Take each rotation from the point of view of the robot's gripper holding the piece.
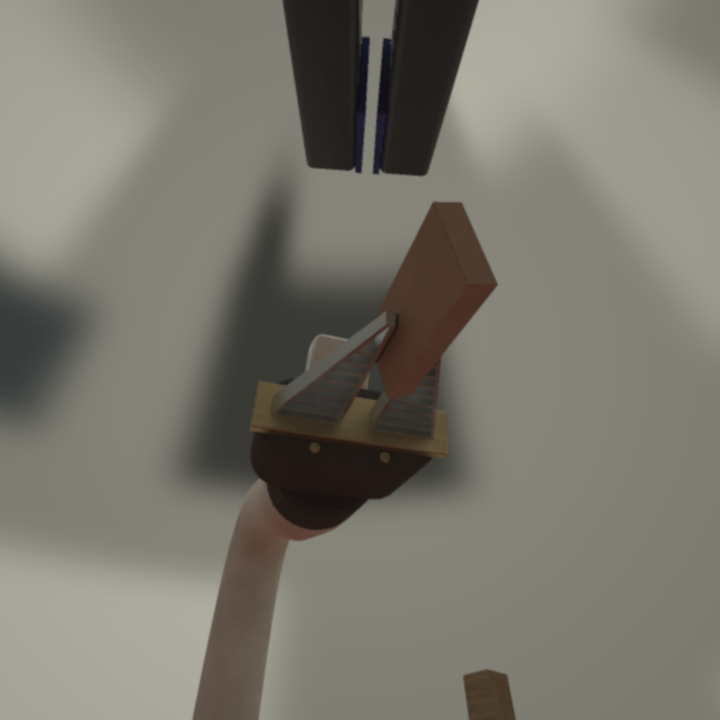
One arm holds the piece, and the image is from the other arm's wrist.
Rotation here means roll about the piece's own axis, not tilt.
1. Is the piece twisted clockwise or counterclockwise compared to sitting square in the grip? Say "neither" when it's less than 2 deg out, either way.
Clockwise

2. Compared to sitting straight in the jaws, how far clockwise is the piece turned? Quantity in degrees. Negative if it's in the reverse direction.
17
